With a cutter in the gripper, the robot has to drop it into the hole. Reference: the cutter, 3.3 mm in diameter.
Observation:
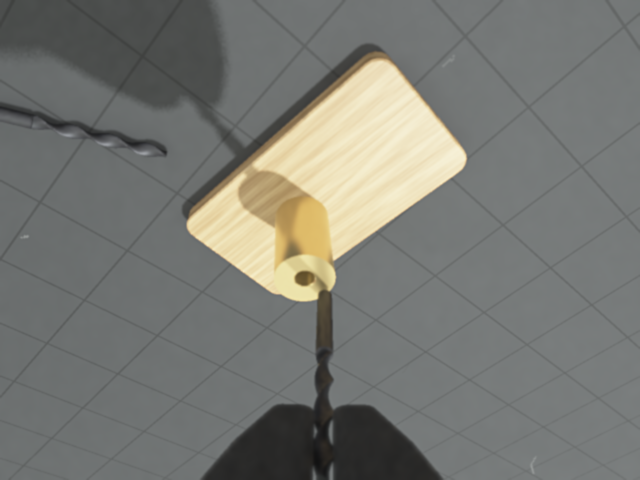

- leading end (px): (324, 295)
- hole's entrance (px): (304, 278)
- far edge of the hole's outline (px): (305, 286)
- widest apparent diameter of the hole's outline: 21 px
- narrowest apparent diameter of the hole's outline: 16 px
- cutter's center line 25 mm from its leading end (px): (324, 359)
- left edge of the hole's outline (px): (294, 279)
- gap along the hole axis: 1.4 mm
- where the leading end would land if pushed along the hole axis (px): (324, 291)
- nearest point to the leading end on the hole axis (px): (304, 283)
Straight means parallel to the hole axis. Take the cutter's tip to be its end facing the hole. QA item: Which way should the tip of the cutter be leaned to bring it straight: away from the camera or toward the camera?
The tip should be leaned 18° toward the camera.
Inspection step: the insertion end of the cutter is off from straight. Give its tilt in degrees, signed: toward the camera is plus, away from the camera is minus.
-18°
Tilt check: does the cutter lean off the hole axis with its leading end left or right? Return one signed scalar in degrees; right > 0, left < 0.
3
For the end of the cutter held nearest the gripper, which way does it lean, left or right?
left
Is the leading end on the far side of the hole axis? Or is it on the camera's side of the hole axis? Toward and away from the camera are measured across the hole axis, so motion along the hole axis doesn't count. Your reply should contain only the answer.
far side
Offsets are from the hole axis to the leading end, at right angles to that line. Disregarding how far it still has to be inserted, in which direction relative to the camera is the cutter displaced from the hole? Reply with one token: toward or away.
away
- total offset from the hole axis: 5.9 mm
